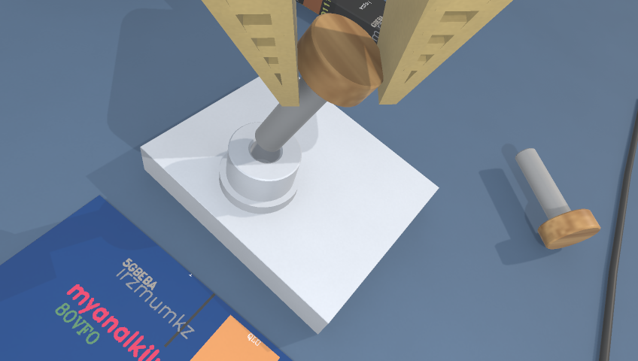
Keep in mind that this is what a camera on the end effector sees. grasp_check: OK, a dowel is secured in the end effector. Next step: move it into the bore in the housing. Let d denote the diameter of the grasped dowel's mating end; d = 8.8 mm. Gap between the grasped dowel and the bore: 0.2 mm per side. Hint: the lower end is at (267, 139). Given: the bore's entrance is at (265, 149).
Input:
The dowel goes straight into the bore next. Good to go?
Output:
No. Swing the dowel's rear end 19.4° to the left and 2.2° away from the viewer, pivoting on its lower end. Shift the dowel 1 mm toward the viewer. Then slide it straight in.
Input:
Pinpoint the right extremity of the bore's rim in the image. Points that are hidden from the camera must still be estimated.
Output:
(280, 152)
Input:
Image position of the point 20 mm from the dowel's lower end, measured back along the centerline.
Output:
(301, 102)
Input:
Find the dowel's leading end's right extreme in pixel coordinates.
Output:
(278, 144)
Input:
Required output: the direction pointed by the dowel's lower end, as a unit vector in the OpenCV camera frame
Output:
[-0.54, 0.41, 0.74]
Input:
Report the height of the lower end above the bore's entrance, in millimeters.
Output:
4 mm
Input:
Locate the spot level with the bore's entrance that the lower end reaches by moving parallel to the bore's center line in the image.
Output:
(265, 147)
